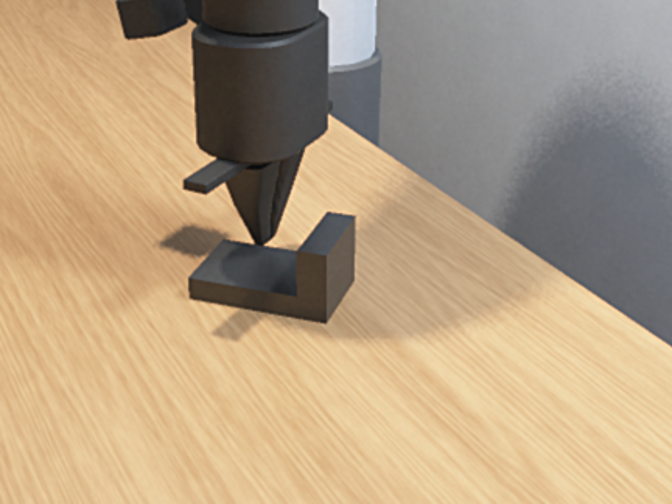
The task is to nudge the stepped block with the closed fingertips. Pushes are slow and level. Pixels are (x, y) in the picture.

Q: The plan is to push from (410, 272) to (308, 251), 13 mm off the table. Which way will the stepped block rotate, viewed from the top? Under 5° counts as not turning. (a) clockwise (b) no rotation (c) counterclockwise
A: c

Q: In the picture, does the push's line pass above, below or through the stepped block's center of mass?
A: Above it

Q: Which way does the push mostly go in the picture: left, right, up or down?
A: left
